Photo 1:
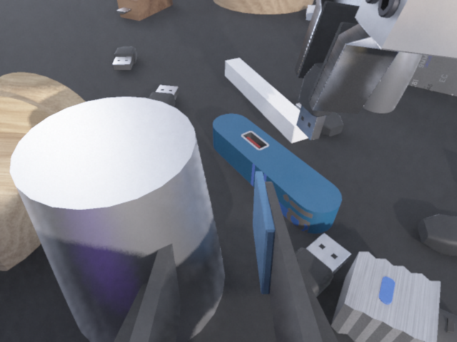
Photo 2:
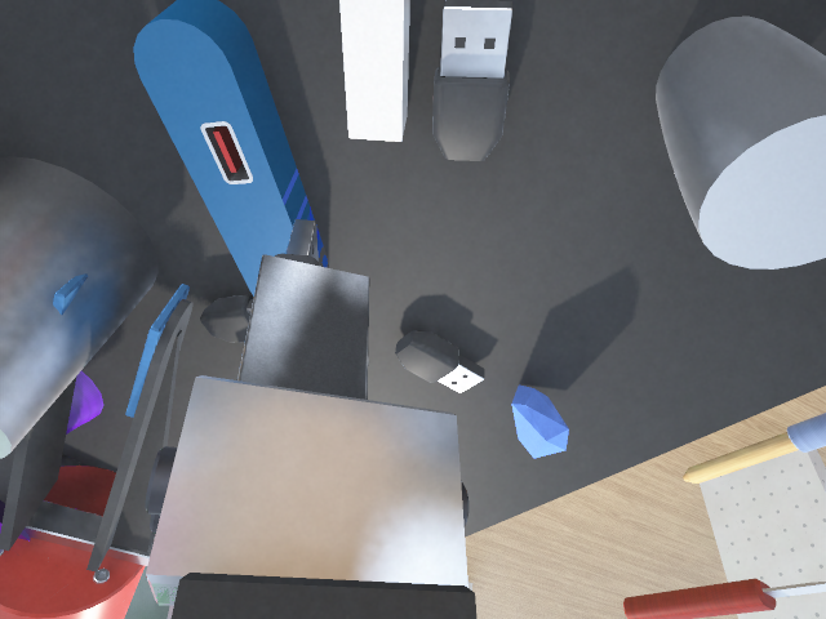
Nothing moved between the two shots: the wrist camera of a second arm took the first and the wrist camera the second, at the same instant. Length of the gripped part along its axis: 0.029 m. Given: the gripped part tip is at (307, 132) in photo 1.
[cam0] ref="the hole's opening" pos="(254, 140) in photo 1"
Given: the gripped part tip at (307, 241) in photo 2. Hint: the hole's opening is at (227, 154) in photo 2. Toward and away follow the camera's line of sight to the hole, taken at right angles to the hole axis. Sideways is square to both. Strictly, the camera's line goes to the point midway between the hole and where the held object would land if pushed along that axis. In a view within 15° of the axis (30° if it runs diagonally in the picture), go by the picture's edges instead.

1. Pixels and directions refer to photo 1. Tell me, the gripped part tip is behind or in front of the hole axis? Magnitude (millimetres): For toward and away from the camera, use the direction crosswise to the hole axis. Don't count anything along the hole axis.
1.0 mm in front
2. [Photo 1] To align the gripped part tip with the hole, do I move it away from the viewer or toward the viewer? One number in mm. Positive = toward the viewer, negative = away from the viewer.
-1.0
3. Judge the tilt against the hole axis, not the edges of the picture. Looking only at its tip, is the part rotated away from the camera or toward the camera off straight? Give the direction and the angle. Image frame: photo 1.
Toward the camera, 3°
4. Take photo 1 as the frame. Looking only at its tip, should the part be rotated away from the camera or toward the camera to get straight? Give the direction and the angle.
Away from the camera, 3°
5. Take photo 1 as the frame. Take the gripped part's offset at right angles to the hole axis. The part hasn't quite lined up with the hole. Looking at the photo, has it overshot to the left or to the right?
It has overshot to the right.
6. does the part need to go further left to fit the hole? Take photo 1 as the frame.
yes
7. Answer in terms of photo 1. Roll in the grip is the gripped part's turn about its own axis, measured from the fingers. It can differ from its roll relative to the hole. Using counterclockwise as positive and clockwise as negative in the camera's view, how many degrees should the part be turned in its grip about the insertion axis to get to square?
-15°
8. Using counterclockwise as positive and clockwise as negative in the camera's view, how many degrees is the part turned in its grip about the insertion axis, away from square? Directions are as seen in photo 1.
+15°
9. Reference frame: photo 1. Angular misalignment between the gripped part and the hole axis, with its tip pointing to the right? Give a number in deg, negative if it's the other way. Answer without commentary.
-4
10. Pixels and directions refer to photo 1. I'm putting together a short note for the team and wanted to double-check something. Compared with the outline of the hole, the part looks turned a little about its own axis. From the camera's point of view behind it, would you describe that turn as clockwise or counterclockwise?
Clockwise
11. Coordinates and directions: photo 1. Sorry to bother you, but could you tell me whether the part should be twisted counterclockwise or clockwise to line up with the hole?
Counterclockwise
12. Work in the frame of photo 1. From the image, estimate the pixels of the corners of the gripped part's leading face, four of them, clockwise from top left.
(295, 125), (304, 124), (318, 138), (310, 140)
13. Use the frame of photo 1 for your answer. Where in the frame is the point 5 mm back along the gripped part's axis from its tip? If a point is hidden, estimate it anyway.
(309, 122)
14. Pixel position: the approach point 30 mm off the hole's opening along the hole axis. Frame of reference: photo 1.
(260, 81)
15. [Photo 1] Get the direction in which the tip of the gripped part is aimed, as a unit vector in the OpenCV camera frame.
[-0.08, 0.74, 0.66]
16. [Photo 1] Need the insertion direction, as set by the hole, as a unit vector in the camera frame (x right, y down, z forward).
[-0.01, 0.72, 0.70]
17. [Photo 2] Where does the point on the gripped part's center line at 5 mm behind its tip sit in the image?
(303, 256)
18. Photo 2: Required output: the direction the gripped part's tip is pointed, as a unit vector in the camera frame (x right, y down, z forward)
[0.03, -0.74, 0.68]
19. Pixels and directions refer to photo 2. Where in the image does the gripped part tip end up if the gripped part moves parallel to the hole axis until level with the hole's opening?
(316, 216)
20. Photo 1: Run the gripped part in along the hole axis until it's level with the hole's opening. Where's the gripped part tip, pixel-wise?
(303, 148)
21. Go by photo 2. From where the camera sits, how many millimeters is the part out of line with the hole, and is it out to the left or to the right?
22.3 mm, to the right
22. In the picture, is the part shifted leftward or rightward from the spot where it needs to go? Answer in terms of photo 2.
It's shifted rightward.
